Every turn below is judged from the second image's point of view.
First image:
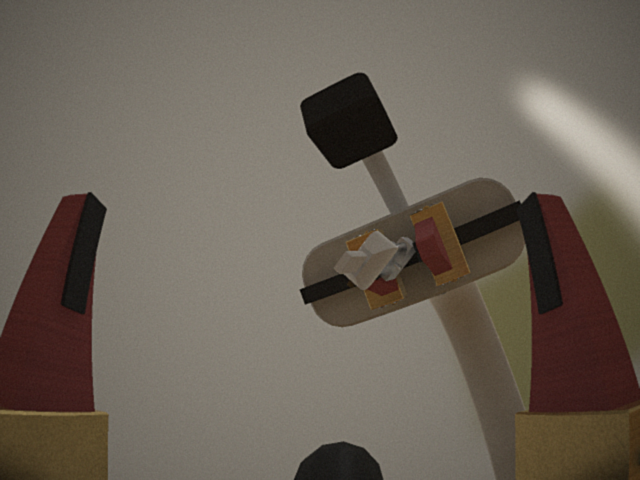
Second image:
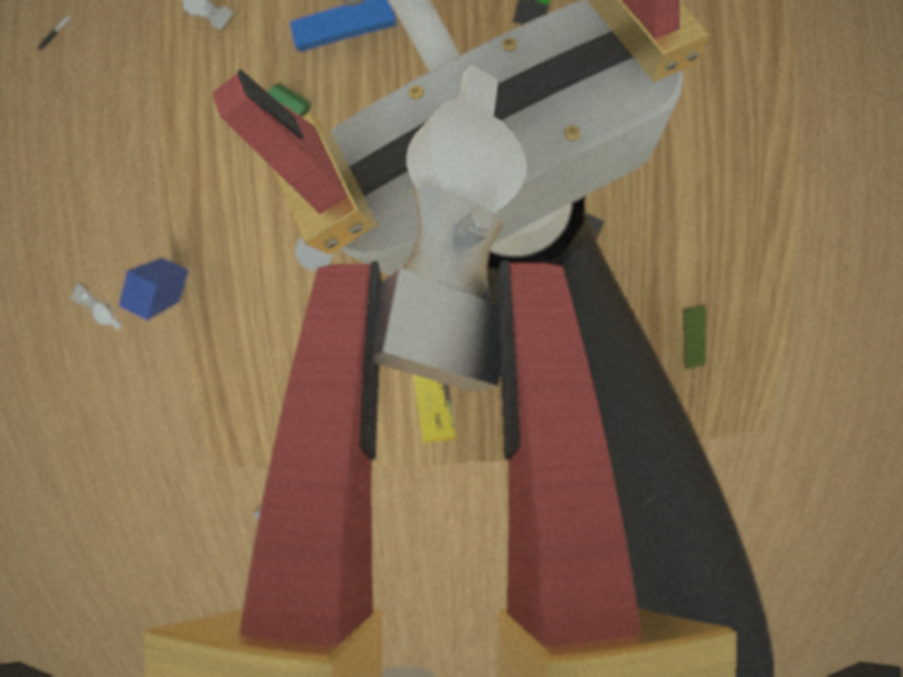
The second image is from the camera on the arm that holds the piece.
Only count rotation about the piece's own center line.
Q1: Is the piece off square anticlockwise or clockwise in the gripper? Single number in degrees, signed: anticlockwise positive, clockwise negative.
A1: -30
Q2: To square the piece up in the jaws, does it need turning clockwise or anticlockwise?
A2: Anticlockwise
